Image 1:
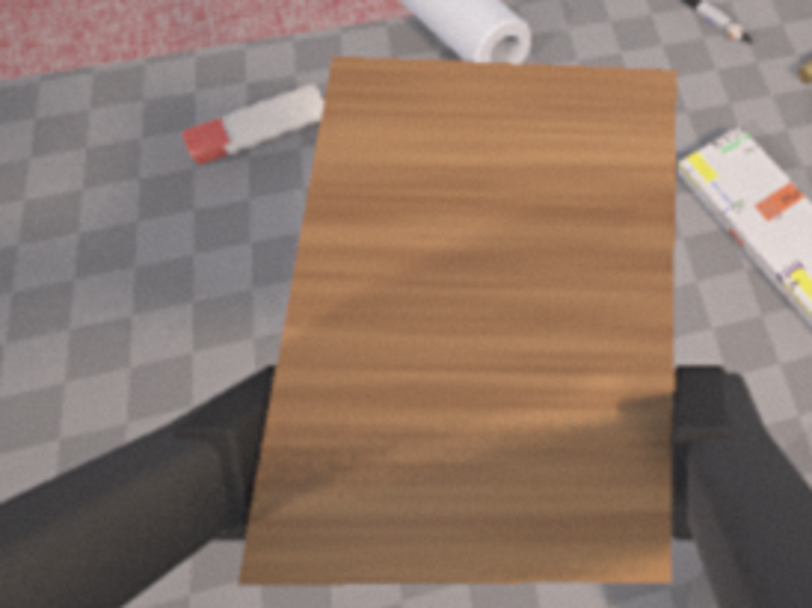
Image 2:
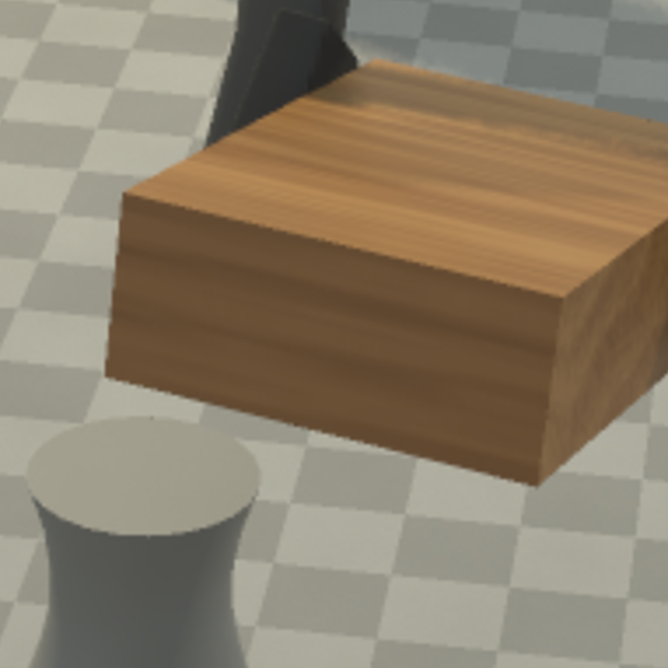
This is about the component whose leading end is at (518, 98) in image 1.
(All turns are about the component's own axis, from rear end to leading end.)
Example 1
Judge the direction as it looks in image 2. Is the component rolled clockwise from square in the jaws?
no
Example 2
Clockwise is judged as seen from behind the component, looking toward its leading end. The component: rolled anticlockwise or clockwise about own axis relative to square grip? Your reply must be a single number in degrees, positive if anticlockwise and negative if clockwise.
-4
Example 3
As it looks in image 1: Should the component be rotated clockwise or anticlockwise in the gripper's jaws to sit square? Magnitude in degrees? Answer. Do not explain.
4° anticlockwise
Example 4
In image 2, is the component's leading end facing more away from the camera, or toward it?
toward
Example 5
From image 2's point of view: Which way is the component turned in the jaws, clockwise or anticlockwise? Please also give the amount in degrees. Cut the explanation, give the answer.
4° anticlockwise
